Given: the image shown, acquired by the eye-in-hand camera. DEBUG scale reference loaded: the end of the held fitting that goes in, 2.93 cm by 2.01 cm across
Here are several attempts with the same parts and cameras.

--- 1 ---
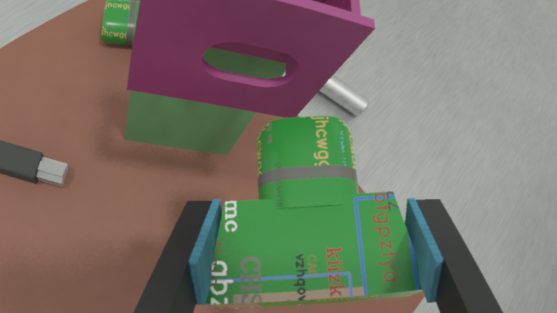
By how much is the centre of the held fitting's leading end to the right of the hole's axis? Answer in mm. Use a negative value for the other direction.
17.1
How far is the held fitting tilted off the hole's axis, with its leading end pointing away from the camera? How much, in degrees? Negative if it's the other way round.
-1
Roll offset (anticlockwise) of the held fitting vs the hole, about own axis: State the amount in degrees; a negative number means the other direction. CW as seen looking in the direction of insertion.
24
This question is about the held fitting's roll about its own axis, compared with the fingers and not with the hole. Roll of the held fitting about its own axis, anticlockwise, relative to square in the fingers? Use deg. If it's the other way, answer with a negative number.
0
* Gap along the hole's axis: 16.4 mm

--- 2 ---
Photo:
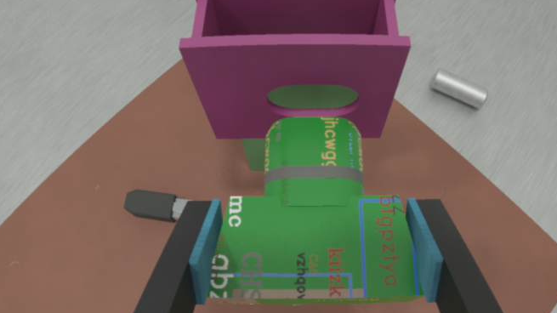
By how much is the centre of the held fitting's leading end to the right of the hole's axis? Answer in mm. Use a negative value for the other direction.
0.0
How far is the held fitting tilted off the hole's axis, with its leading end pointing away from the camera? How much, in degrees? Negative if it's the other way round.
0
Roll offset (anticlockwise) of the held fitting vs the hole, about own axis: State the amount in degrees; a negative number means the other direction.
0
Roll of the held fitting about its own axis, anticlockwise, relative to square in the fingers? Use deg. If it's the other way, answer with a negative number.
0
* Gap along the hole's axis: 10.0 mm
